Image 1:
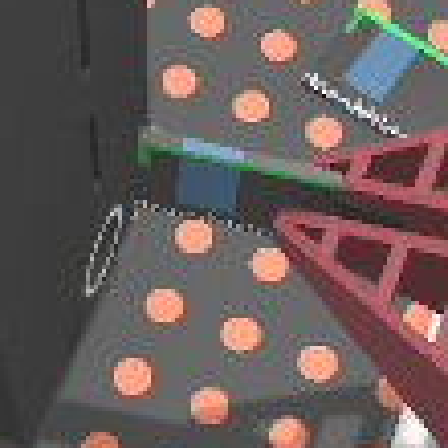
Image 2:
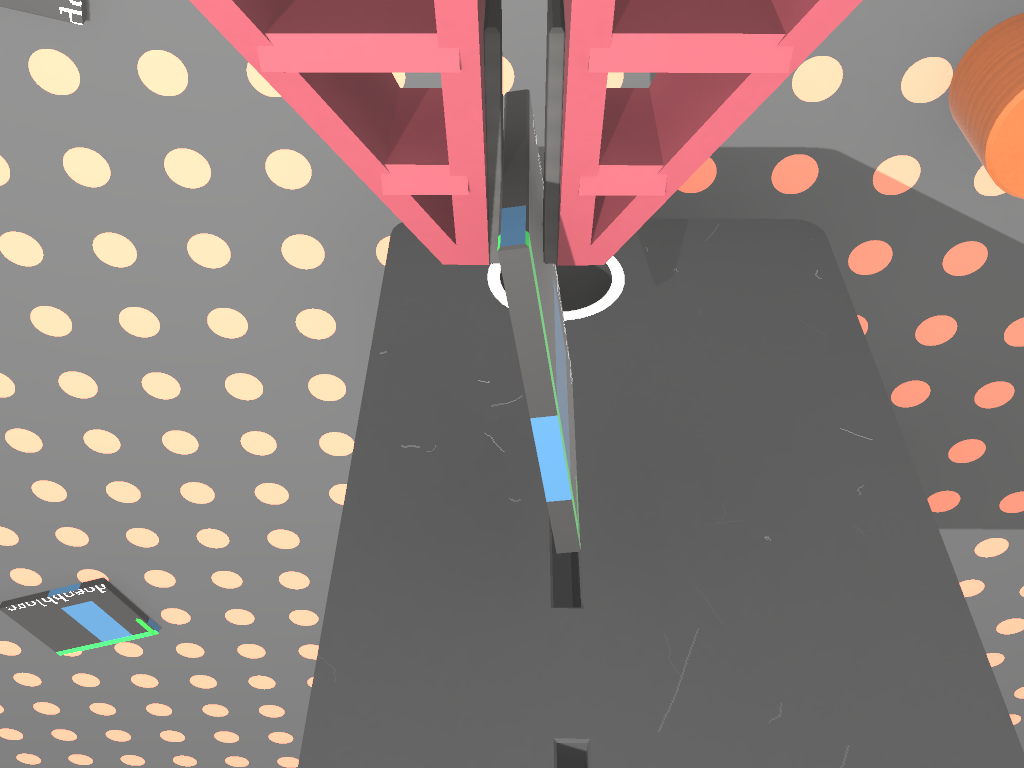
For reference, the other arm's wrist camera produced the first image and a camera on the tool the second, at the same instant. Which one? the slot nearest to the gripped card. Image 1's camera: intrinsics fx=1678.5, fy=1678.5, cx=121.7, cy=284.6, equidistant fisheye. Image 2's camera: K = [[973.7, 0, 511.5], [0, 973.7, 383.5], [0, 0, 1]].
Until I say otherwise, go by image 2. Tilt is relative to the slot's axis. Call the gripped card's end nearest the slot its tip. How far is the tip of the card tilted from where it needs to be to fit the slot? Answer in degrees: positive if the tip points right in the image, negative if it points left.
+9°
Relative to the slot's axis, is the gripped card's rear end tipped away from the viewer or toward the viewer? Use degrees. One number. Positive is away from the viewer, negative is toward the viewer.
2
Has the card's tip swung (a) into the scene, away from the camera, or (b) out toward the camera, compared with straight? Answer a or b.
b
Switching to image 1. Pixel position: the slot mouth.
(95, 154)
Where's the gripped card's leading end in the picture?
(137, 168)
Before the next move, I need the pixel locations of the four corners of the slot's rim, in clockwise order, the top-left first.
(95, 110), (100, 181), (95, 194), (88, 123)
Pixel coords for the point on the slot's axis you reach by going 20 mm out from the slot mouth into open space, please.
(211, 194)
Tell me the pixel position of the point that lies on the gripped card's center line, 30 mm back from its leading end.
(320, 209)
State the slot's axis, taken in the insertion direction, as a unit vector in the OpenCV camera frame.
[-0.93, -0.34, 0.17]
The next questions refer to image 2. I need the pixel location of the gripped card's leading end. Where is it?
(565, 455)
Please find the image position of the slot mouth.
(563, 502)
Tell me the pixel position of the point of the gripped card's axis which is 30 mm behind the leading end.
(519, 181)
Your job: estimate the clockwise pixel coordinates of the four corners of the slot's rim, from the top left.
(549, 416), (572, 416), (581, 606), (553, 605)
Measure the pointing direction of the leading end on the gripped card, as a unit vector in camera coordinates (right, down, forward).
[0.15, 0.74, 0.65]
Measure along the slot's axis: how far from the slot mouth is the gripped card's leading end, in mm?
7 mm
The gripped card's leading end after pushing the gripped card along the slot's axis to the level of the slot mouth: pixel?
(562, 503)
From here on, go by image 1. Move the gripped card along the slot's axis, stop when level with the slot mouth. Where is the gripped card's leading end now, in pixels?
(95, 153)
